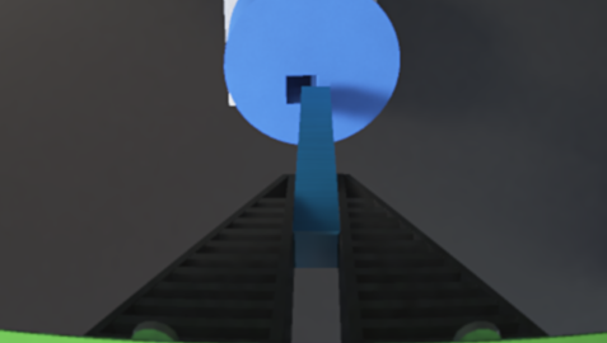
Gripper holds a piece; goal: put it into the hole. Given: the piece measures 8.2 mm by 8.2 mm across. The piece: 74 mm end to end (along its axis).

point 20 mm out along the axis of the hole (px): (308, 115)
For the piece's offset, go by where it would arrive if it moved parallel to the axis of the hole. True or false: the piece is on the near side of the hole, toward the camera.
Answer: False
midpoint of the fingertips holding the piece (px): (316, 188)
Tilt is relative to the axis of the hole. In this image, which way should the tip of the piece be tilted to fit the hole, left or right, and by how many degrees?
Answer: Left, 6 degrees
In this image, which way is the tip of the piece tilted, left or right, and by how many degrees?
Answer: Right, 6 degrees
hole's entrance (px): (301, 89)
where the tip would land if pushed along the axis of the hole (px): (314, 94)
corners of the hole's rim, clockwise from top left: (286, 75), (316, 75), (316, 103), (286, 104)
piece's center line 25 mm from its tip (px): (316, 134)
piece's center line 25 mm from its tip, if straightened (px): (327, 134)
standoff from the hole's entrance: 4 mm
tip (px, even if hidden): (315, 99)
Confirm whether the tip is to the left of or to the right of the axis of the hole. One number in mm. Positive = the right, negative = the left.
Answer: 3
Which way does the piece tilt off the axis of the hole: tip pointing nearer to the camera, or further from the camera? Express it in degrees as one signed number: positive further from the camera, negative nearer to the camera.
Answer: 2
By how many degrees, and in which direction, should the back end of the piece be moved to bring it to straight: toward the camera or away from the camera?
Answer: 2°, away from the camera
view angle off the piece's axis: 21°
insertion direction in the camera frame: [-0.09, -0.53, 0.84]
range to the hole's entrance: 16.3 cm
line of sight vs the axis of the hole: 21°
